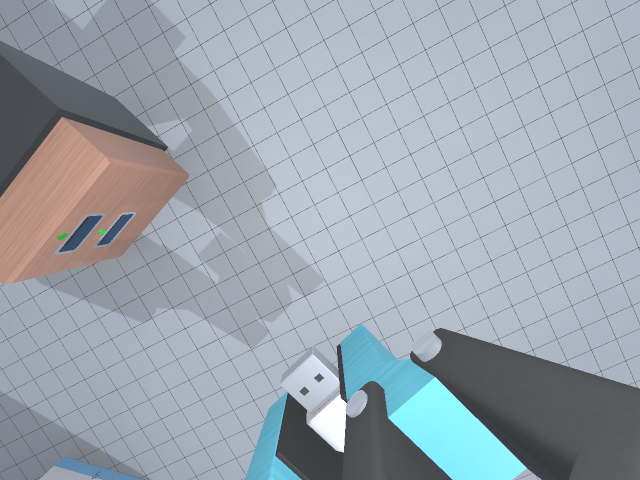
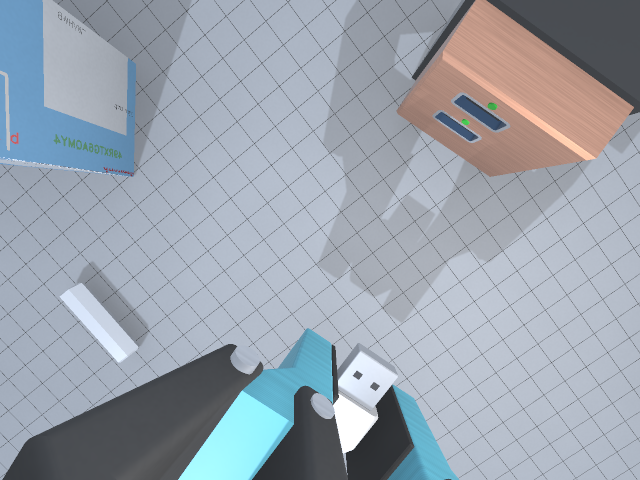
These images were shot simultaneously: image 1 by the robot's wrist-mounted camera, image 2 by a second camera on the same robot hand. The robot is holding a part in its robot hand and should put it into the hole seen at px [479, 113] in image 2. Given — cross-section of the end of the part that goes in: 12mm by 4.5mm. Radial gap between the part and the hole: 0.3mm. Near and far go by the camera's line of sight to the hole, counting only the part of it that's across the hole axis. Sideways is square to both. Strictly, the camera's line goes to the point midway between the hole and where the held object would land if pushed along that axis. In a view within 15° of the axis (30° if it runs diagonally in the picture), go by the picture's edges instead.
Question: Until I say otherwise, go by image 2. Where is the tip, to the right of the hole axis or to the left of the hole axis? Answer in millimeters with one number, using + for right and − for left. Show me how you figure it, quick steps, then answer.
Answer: Tip at [378, 358], hole at [479, 113]
Gap along the axis ≈ 63.7 mm
Pushed straight in, it lands at [530, 143]
Its miss has a component of 60.1 px right
Scale that way ≈ 4.5 px/mm
Offset = 60.1 / 4.5 = 13.4 mm
=> 13.4

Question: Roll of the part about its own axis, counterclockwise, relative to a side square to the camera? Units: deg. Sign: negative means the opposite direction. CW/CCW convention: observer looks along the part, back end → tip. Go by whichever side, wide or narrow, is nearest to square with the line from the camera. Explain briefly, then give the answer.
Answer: Across its tip, its midline runs from [359, 346] to [397, 371]
Square to the camera, that would run from [359, 342] to [397, 376]
So it's rolled about 26° clockwise
=> -26

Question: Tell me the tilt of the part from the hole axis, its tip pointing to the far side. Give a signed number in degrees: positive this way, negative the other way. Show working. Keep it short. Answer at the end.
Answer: If it were straight, the part would be seen about 108° from end-on
It's seen about 108° from end-on
Its back end leans 108 - 108 = 0°
=> 0

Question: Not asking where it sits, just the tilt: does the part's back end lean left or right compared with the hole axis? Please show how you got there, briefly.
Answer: Tip at [378, 358]
10 mm back along its center line: [355, 387]
If it were straight, that would be at [356, 389]
The difference has a component of 1.6 px left
At about 4.12 px/mm, that's 1.6 / 4.12 = 0.4 mm
Its back end leans asin(0.4 / 10) = 2° that way, so its tip points right
=> left
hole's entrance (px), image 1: [81, 233]
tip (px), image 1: [296, 364]
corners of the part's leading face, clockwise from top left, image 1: [281, 374], [313, 345], [312, 353], [279, 384]
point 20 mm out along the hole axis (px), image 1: [140, 285]
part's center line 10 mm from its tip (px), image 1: [323, 390]
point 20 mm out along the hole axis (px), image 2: [431, 184]
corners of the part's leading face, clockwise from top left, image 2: [358, 341], [394, 366], [399, 376], [360, 350]
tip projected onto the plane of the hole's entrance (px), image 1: [107, 194]

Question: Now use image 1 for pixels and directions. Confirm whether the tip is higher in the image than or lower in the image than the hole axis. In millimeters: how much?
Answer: 10.7 mm higher

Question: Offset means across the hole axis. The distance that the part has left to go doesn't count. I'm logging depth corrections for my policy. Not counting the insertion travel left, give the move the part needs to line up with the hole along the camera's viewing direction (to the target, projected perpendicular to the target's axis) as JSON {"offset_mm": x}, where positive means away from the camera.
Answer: {"offset_mm": 8.5}

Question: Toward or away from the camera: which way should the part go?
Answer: Away from the camera
